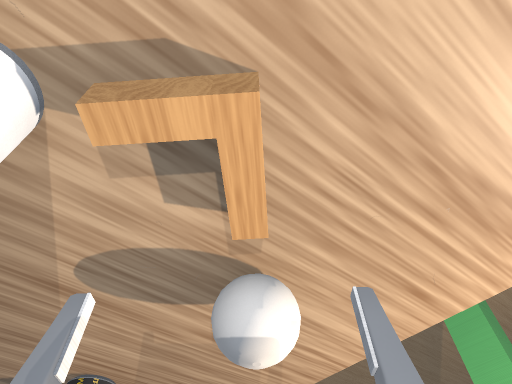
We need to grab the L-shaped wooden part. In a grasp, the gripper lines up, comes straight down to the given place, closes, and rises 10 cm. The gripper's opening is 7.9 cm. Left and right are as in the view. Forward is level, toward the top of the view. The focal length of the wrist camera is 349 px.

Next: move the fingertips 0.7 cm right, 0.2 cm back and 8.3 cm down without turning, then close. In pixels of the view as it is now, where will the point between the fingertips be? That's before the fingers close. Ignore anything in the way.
(246, 152)

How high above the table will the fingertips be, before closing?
1.6 cm

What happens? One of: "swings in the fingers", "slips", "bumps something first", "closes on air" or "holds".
holds
